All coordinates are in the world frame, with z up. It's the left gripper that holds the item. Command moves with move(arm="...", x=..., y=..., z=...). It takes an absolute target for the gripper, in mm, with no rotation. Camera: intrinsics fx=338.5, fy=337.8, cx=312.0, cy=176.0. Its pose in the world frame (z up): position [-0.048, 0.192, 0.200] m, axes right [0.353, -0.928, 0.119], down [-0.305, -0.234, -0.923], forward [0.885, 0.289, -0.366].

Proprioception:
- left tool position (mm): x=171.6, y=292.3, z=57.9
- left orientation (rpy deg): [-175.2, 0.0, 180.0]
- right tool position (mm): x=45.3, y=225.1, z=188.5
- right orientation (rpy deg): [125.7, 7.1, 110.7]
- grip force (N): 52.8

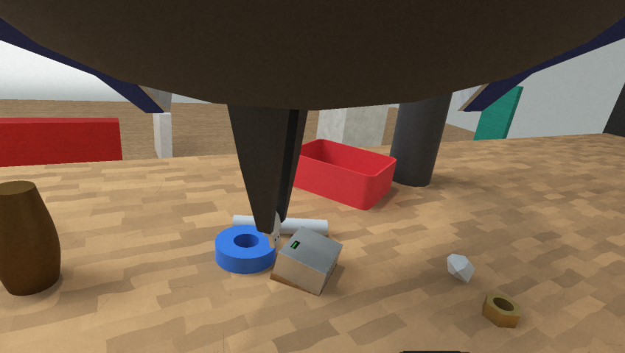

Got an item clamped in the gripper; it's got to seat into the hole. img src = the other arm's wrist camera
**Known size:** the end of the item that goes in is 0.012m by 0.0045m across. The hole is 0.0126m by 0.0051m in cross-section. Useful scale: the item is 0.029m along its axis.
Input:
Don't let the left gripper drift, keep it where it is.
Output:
move(arm="left", x=171.6, y=292.3, z=57.9)
